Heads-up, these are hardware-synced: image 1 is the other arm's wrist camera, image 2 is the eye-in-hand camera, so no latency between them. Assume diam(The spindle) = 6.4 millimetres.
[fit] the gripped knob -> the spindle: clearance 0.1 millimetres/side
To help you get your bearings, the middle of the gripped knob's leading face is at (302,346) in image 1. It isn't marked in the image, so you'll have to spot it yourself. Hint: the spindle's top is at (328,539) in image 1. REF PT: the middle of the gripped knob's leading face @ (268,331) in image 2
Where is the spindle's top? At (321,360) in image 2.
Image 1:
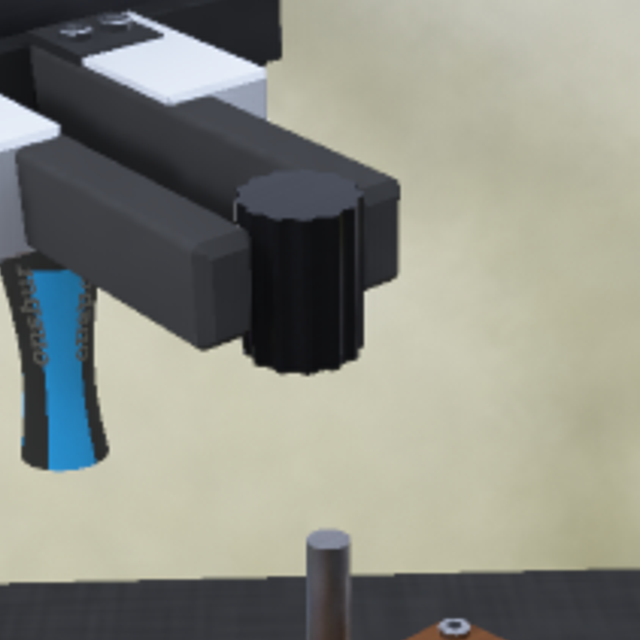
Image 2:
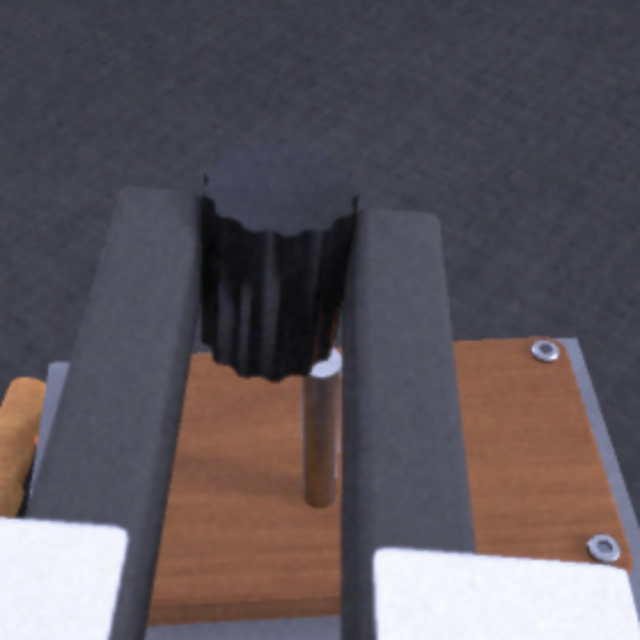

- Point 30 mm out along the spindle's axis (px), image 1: (328,341)
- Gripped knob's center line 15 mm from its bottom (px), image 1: (300,249)
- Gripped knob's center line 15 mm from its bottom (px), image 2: (276,242)
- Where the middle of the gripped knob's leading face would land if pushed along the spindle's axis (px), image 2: (273,433)
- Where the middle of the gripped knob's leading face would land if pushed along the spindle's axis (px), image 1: (303,492)
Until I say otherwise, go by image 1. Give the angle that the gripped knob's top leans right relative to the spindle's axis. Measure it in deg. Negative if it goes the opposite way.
-1
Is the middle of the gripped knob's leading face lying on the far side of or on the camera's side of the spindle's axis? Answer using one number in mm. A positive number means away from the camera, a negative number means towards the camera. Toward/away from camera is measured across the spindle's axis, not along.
15.2
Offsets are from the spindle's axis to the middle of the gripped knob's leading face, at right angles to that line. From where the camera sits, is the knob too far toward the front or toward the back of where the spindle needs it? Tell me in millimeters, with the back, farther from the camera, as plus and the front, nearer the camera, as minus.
+15.2 mm
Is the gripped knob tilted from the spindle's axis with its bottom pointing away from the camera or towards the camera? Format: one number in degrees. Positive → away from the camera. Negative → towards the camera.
7
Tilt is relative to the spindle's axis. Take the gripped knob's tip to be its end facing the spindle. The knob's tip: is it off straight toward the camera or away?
Away, by 7°.
